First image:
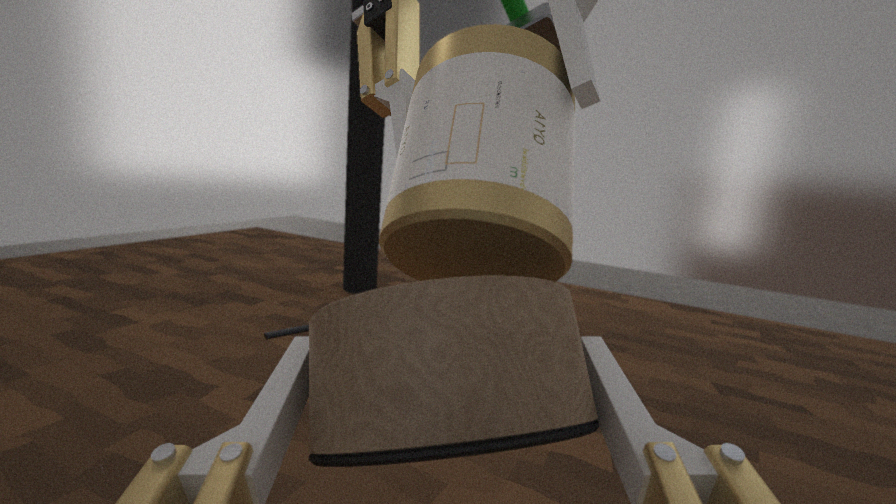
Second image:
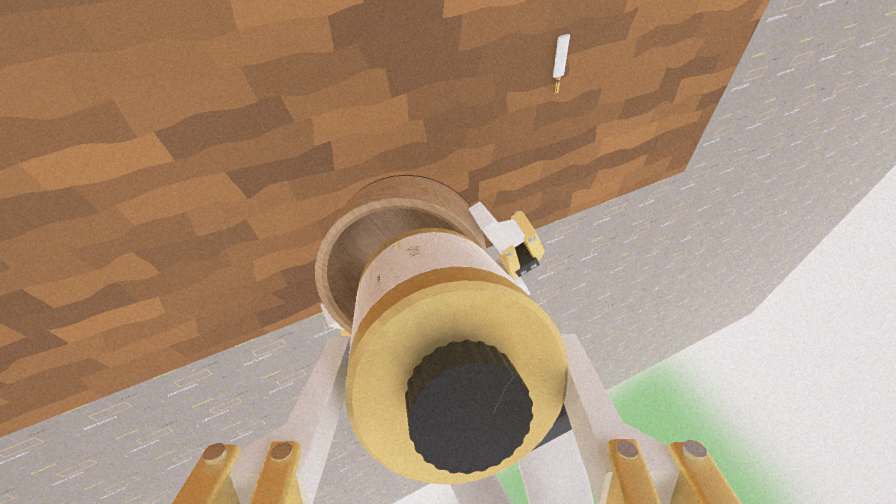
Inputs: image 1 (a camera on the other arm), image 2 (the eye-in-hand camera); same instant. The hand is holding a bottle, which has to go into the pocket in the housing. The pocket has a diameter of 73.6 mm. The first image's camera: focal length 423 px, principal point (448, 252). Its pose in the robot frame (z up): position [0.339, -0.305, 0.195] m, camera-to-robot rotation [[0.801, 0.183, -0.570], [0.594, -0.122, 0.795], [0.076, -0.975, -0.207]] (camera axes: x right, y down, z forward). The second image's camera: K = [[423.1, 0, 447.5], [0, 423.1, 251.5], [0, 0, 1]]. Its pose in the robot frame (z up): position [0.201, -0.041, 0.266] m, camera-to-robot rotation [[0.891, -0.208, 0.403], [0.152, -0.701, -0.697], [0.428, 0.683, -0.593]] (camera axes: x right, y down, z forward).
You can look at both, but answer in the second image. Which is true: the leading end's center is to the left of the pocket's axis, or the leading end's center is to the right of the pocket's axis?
right
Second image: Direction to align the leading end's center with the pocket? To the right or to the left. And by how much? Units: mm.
13.2 mm left
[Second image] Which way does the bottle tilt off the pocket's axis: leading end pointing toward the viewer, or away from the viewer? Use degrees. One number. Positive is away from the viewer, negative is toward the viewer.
13
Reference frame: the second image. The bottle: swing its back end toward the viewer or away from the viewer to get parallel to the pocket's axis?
away
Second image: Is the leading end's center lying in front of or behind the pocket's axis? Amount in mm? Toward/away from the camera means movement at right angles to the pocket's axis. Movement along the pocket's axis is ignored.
2.9 mm in front
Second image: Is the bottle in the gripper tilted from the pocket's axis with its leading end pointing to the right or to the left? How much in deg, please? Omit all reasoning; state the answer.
8° left
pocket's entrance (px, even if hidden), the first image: (442, 315)
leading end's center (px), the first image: (472, 263)
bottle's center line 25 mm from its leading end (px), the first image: (480, 199)
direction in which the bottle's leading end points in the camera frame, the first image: [-0.14, 0.90, -0.41]
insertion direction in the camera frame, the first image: [0.11, 0.93, -0.35]
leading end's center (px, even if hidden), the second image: (429, 296)
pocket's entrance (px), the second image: (402, 281)
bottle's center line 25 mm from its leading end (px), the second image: (437, 318)
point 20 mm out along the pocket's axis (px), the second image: (398, 304)
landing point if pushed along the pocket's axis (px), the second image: (430, 280)
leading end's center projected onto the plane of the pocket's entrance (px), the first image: (478, 306)
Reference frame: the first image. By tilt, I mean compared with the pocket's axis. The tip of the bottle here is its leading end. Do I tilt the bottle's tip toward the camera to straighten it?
No.
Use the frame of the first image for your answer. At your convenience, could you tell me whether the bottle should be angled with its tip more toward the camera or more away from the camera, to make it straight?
Away
